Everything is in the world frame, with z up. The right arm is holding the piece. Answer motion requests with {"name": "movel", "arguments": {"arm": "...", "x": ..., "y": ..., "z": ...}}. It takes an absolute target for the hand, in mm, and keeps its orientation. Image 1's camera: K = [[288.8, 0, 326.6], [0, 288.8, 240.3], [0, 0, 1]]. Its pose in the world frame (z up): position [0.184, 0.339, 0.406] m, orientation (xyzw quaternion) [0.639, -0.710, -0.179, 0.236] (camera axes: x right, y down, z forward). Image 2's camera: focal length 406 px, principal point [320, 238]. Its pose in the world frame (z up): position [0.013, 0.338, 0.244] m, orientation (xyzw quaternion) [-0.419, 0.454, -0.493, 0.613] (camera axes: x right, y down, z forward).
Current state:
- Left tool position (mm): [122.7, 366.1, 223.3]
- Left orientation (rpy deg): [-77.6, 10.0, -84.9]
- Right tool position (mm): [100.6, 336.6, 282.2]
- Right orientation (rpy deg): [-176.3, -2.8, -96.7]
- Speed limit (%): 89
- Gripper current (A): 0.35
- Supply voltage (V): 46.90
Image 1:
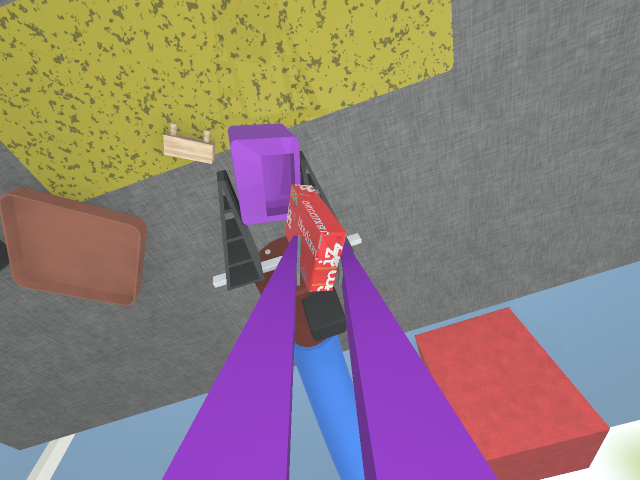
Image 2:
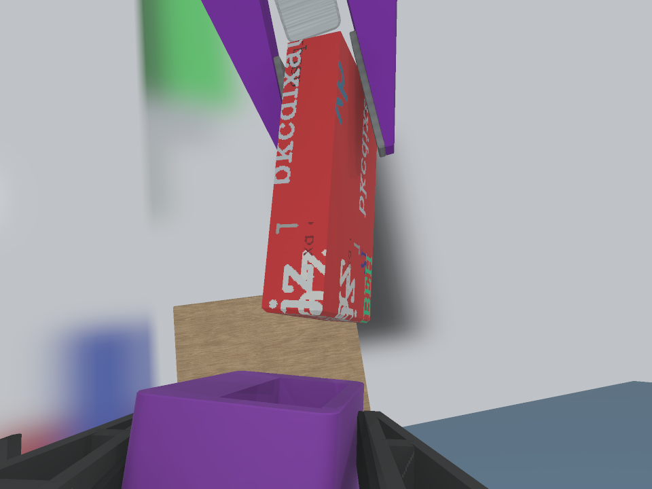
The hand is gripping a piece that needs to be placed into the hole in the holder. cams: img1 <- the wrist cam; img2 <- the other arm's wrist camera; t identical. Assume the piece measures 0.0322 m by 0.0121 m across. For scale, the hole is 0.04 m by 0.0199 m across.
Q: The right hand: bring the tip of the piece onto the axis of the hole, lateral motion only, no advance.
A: {"name": "movel", "arguments": {"arm": "right", "x": 110.8, "y": 342.8, "z": 283.5}}
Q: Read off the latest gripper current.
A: 0.35 A
